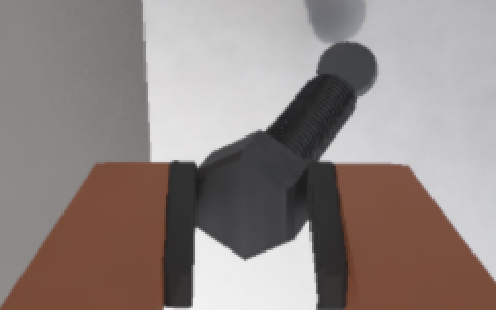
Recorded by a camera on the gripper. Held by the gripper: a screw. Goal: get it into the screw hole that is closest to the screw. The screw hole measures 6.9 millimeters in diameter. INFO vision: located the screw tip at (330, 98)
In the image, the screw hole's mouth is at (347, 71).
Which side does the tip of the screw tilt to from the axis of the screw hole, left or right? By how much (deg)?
Right, 19 degrees
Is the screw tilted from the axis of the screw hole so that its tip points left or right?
Right
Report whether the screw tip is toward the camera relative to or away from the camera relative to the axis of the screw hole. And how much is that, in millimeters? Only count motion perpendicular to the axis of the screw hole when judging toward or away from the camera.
Toward, 0.6 mm
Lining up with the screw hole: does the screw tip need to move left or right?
Right
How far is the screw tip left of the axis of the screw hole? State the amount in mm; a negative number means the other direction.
2.4
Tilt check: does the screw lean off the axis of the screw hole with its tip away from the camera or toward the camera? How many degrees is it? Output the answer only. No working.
Away, 6 degrees
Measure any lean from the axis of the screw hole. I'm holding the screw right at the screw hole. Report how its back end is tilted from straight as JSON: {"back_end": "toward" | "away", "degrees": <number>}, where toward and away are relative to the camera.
{"back_end": "toward", "degrees": 6}
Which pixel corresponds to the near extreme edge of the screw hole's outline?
(341, 42)
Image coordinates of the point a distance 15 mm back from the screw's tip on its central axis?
(288, 150)
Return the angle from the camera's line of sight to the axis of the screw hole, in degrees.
21 degrees
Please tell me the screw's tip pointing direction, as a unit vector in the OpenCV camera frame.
[0.32, -0.38, 0.87]
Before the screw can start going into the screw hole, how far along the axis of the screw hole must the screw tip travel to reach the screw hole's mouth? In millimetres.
8.3 mm
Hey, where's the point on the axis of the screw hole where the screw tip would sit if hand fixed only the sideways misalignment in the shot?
(353, 98)
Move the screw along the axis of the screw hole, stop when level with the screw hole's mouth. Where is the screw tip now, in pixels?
(324, 70)
